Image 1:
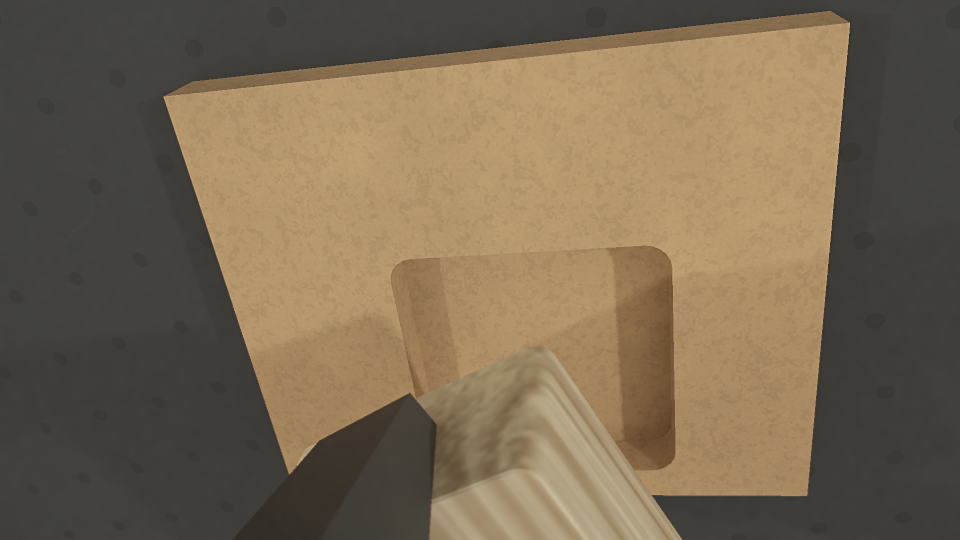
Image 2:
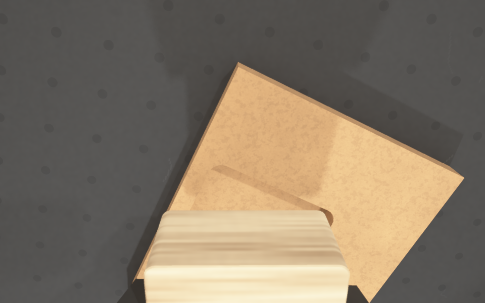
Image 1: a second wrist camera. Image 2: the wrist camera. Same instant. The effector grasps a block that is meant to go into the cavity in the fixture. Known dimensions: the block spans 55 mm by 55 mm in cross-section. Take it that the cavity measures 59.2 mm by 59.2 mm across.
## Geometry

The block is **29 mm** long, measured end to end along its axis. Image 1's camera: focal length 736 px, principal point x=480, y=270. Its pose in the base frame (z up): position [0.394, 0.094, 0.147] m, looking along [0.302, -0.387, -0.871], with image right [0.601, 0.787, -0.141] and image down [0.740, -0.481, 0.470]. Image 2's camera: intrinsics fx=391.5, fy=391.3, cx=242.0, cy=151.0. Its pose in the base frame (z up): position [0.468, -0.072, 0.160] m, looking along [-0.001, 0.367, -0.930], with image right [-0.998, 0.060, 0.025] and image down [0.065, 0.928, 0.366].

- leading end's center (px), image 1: x=493, y=503
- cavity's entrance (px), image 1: x=537, y=370
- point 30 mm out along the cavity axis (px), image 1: x=526, y=464
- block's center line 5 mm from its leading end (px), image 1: x=490, y=523
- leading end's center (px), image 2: x=243, y=277
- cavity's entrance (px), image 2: x=247, y=242
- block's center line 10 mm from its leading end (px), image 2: x=244, y=296
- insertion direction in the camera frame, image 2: [-0.02, -0.37, 0.93]
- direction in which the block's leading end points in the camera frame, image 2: [-0.02, -0.37, 0.93]
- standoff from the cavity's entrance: 33.7 mm
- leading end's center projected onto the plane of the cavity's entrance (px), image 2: x=241, y=225
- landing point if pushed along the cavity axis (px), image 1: x=512, y=393
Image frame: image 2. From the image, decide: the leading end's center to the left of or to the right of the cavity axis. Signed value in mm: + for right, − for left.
-2.3
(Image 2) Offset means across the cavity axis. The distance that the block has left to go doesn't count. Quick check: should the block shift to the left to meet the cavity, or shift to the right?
It should shift to the right.
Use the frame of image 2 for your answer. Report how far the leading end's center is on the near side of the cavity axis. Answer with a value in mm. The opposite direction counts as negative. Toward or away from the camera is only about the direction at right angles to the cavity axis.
8.8
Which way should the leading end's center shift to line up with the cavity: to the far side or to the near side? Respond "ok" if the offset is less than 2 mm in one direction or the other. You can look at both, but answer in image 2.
far side
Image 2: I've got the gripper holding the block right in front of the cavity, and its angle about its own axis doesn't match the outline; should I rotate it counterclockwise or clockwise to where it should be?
Rotate it 25° clockwise.
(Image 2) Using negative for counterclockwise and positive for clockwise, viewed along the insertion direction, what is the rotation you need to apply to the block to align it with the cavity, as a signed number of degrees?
+25°
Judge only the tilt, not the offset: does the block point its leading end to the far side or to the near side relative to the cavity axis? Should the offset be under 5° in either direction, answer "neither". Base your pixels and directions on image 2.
neither
